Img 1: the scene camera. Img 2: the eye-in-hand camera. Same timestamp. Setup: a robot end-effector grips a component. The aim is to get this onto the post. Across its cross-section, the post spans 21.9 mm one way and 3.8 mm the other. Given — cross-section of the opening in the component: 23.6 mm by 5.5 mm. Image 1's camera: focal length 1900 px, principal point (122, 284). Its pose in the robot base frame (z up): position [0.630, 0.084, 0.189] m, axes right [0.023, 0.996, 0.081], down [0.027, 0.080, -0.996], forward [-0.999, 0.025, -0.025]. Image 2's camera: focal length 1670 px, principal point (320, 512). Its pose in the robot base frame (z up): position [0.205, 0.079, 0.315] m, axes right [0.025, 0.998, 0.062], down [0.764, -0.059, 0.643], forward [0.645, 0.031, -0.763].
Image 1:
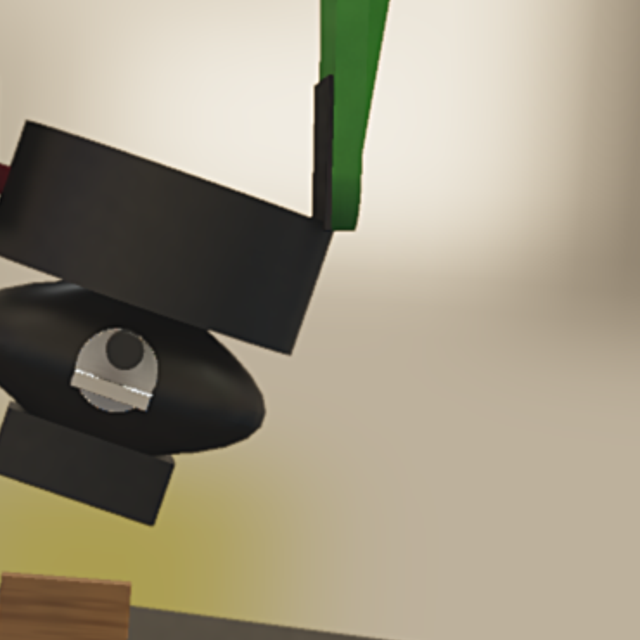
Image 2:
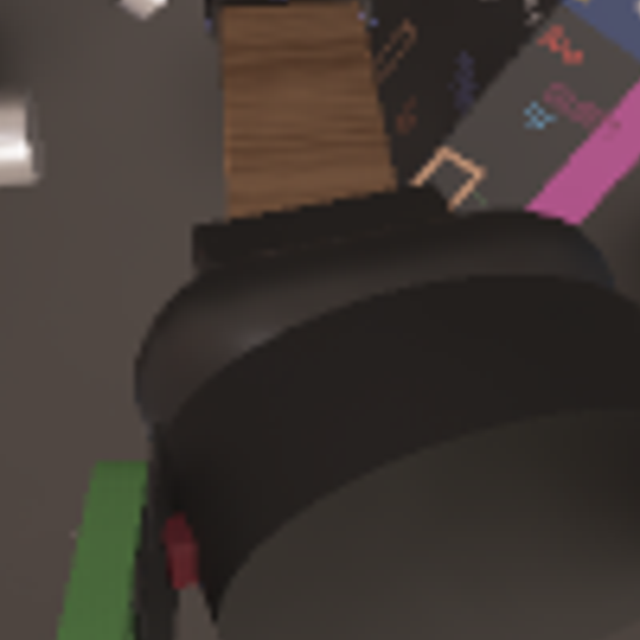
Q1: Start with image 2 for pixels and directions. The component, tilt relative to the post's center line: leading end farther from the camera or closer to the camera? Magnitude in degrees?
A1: closer, 2 degrees
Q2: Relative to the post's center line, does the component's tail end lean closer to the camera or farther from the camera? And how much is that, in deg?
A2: farther, 2 degrees
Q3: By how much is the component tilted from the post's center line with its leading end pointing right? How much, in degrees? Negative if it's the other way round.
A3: -14
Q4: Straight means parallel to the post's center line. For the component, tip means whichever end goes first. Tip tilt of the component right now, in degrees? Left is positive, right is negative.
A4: +14°
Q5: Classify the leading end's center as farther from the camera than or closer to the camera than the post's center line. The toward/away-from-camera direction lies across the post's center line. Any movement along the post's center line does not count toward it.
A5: closer
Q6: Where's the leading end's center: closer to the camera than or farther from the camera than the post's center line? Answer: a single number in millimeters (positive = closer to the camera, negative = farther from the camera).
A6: 5.5
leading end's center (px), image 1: (70, 494)
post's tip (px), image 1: (66, 578)
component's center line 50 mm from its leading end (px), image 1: (166, 216)
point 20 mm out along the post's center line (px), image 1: (76, 459)
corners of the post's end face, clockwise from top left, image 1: (1, 571), (131, 581), (132, 585), (0, 575)
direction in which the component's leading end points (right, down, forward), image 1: [-0.33, 0.94, 0.03]
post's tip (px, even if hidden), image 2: (314, 227)
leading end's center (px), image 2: (315, 245)
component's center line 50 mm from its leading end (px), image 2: (475, 506)
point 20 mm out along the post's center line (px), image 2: (324, 315)
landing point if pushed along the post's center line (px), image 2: (309, 189)
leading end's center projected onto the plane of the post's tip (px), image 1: (63, 572)
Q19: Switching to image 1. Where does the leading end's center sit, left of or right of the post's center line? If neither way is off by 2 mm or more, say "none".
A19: none
